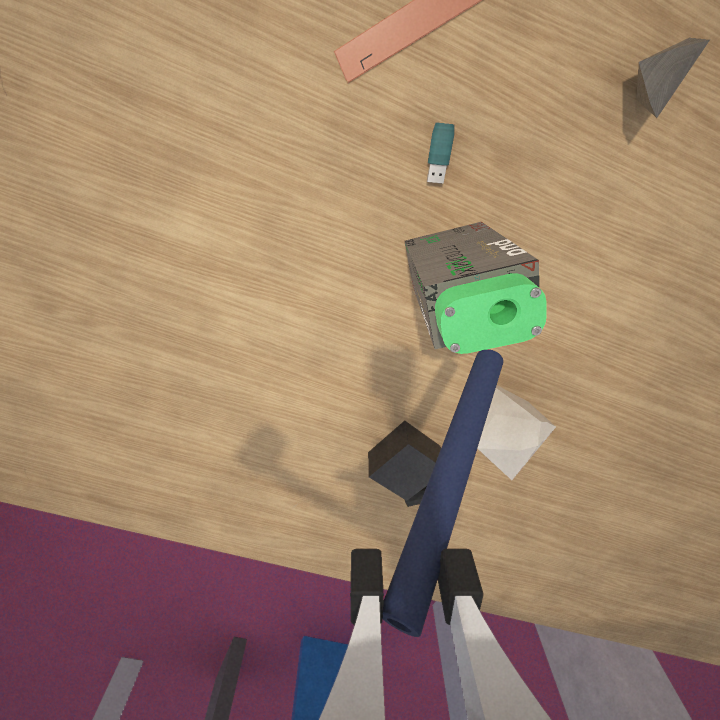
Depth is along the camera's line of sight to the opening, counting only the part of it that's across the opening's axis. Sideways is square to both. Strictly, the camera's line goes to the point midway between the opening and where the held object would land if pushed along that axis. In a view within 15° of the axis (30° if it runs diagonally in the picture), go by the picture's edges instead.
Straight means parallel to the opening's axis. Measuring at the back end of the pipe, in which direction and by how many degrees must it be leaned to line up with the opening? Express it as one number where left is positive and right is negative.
-30°
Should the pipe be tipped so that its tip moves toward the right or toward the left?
Its tip should move toward the left.
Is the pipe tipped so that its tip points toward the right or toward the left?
Its tip points toward the right.
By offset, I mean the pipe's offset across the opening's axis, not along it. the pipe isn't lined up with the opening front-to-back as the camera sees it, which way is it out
back, away from the camera
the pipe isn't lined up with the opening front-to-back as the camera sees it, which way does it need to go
forward, toward the camera
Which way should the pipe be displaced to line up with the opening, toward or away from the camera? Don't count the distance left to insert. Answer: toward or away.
toward
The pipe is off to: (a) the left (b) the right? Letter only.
a
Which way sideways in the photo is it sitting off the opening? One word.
left
